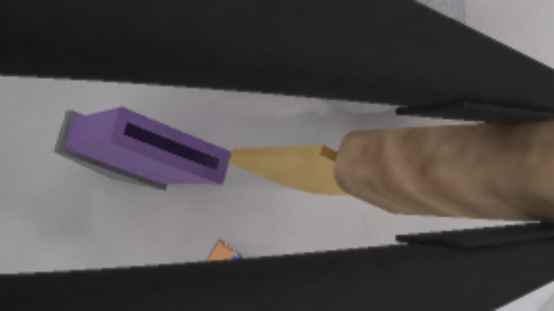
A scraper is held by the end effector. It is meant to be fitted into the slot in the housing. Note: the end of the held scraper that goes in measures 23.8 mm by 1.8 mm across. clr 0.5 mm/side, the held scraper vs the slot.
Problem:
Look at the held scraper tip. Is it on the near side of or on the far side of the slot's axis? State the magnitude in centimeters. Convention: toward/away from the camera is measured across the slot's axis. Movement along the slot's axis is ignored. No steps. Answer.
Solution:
1.6 cm to the far side

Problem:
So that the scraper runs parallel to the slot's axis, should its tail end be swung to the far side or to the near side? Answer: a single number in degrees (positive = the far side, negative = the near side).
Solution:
-1

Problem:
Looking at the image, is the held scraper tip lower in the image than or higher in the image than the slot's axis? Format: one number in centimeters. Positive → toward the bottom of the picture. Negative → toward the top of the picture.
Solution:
0.6

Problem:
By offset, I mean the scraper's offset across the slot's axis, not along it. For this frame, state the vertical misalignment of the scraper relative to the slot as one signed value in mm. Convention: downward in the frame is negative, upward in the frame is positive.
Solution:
-6 mm

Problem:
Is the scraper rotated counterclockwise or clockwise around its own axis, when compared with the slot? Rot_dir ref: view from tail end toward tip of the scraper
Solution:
Clockwise

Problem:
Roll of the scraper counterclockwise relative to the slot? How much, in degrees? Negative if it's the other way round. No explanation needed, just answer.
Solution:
-2

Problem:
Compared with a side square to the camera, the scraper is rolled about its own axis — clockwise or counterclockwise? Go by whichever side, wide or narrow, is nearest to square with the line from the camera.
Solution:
Clockwise

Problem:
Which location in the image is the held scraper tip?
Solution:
(256, 172)

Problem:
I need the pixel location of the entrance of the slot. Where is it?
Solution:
(172, 147)

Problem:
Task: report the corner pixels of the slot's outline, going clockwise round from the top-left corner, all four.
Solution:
(127, 121), (219, 159), (216, 170), (123, 134)

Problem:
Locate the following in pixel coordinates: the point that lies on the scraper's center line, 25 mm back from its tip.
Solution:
(324, 173)

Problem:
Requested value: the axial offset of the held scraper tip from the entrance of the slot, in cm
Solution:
1.0

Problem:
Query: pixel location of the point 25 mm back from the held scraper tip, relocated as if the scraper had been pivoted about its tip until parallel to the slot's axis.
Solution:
(322, 172)

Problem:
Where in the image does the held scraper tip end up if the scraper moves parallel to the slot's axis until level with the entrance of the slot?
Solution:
(235, 172)
